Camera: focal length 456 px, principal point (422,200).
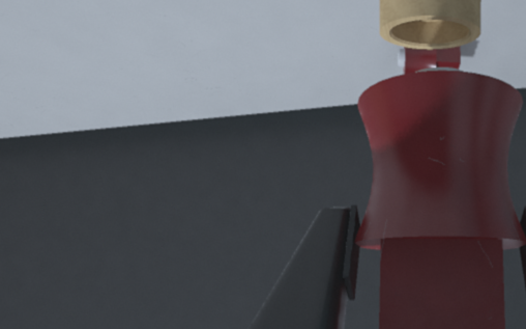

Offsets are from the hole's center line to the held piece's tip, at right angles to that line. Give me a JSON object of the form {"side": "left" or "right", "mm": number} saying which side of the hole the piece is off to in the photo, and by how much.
{"side": "right", "mm": 2.5}
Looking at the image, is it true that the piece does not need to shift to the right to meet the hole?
Yes
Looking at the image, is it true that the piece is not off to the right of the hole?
No
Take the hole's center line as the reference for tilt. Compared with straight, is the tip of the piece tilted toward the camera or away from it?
The tip is tilted 13° away from the camera.
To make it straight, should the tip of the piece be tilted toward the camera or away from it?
The tip should be tilted 13° toward the camera.
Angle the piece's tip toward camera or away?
toward
